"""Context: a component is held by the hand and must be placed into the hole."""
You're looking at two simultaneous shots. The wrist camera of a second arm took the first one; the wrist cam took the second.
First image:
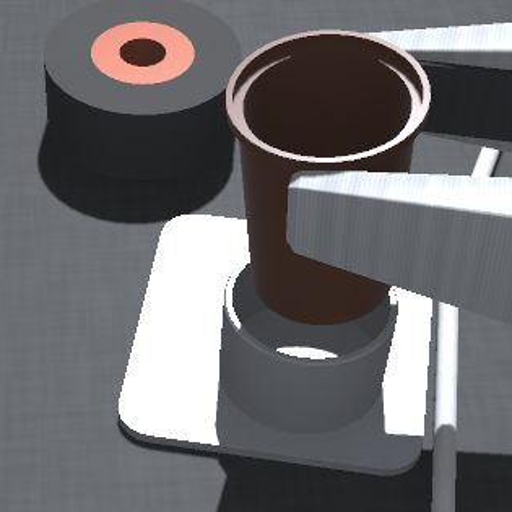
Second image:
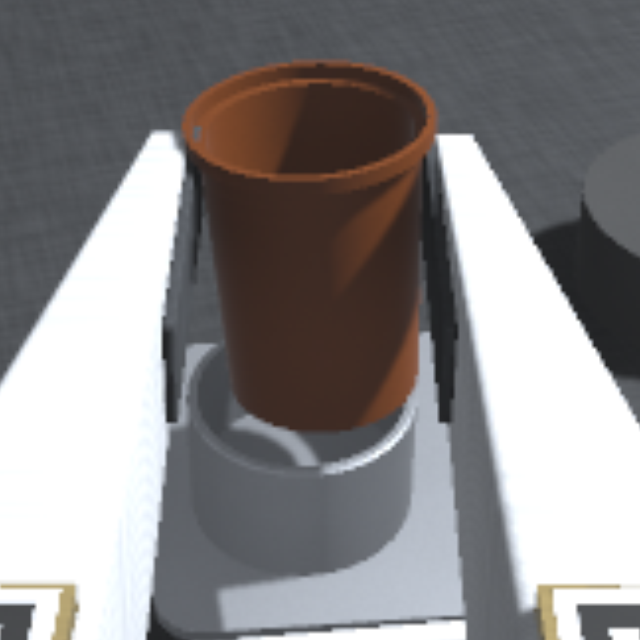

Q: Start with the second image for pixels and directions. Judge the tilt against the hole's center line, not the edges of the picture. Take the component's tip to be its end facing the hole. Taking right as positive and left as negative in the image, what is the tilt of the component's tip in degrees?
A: 3°

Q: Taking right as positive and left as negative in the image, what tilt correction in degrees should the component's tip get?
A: -3°
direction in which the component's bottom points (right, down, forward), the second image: [0.04, 0.89, 0.46]
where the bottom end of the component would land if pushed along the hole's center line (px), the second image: (323, 395)
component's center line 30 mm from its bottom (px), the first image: (326, 133)
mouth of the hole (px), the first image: (311, 299)
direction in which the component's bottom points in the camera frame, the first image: [0.09, 0.57, 0.81]
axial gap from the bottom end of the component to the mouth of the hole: 4 mm

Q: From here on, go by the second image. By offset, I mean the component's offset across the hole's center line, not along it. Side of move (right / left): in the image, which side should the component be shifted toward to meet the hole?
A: Left
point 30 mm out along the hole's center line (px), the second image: (302, 205)
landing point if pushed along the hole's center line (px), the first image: (319, 289)
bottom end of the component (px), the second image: (323, 372)
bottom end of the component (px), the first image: (322, 272)
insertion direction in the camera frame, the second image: [-0.02, 0.85, 0.53]

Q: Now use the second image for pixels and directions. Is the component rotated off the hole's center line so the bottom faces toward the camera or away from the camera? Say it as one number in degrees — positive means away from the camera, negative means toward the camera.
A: -5
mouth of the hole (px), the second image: (301, 390)

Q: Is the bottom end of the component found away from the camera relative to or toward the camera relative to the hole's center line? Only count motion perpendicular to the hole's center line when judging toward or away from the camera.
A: toward
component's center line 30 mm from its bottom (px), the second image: (312, 171)
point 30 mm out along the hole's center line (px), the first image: (331, 160)
